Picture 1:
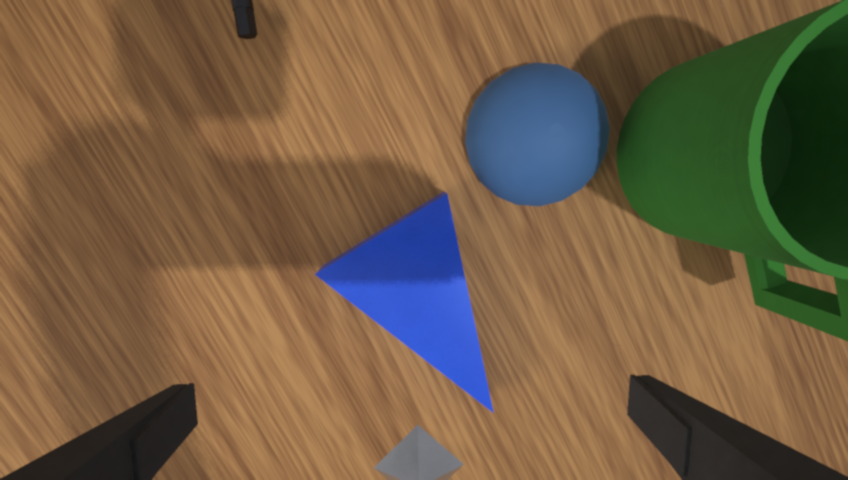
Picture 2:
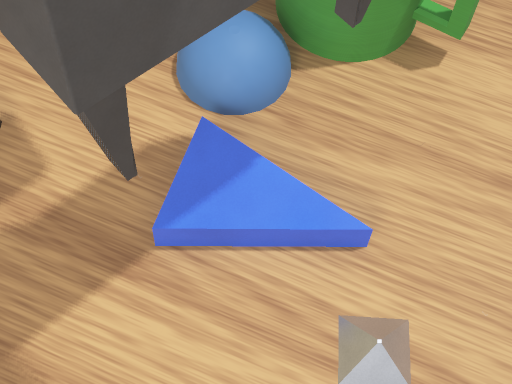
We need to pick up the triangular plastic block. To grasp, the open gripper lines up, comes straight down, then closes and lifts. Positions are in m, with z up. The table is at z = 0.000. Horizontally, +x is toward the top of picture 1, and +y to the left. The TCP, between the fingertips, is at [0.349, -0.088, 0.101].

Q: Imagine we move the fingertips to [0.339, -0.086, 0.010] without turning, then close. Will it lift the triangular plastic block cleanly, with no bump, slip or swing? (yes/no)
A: yes
